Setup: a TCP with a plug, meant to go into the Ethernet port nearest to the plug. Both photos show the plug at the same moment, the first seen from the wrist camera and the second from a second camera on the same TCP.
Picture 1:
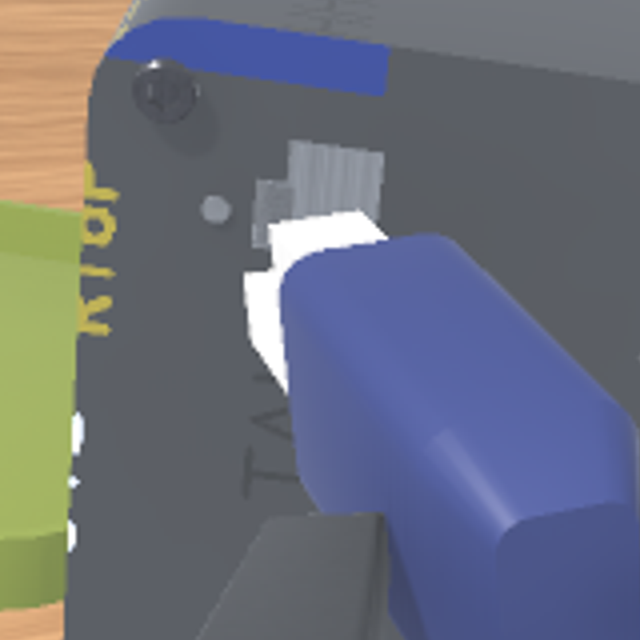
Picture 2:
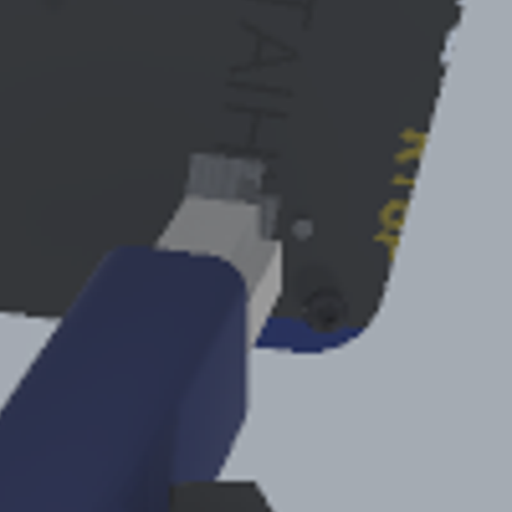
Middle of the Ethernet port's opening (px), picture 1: (329, 223)
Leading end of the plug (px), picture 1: (322, 295)
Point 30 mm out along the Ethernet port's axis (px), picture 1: (301, 378)
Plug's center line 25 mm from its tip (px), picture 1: (425, 422)
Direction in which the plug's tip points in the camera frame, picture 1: [-0.37, -0.45, 0.81]
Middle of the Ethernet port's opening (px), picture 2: (217, 214)
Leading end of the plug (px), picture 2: (223, 257)
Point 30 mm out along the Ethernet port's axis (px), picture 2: (235, 378)
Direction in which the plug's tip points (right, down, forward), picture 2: [0.29, -0.62, 0.73]
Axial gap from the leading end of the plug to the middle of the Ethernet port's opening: 11.3 mm
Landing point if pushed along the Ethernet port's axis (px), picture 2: (217, 201)
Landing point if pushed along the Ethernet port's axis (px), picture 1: (331, 241)
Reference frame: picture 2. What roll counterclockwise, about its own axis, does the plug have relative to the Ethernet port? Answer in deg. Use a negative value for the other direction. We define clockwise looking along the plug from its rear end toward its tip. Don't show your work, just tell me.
11
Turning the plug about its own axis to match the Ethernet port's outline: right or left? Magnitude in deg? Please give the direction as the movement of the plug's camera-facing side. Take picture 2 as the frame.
11° right
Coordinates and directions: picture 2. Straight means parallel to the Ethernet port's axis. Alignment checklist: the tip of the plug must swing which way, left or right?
left
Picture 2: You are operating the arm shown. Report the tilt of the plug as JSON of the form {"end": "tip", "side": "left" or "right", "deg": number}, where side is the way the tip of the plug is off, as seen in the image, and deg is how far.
{"end": "tip", "side": "right", "deg": 18}
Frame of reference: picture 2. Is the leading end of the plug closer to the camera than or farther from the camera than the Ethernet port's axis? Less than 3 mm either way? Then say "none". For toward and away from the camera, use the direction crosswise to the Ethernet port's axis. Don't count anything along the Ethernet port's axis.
none
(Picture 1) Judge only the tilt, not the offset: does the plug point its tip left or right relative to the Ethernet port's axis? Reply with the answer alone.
Left
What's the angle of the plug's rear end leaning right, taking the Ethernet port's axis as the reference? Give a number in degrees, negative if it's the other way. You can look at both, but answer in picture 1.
18
